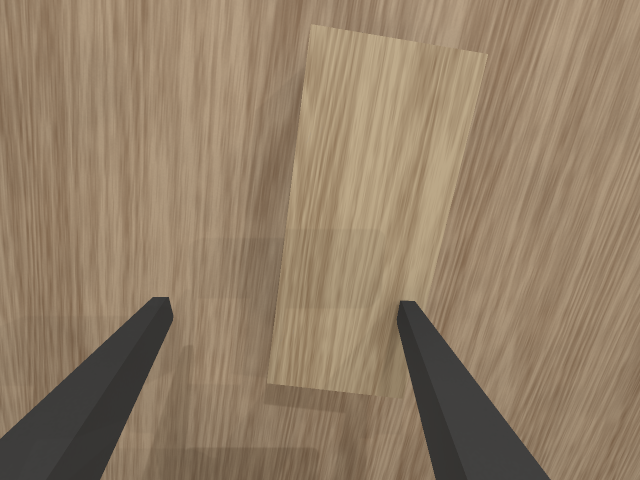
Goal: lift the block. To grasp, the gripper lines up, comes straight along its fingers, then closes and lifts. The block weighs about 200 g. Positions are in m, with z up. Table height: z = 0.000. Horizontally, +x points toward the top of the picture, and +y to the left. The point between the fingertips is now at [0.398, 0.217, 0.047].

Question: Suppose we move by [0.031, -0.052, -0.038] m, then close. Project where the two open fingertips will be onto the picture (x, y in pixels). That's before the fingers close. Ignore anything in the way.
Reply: [309, 207] and [493, 211]

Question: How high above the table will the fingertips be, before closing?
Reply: 0.008 m

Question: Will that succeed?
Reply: No

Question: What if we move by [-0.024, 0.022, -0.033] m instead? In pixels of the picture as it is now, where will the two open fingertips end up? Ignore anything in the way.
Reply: [159, 322] and [336, 324]

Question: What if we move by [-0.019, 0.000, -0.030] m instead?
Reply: [201, 315] and [381, 317]

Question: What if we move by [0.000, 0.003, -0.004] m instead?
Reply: [168, 302] and [389, 305]
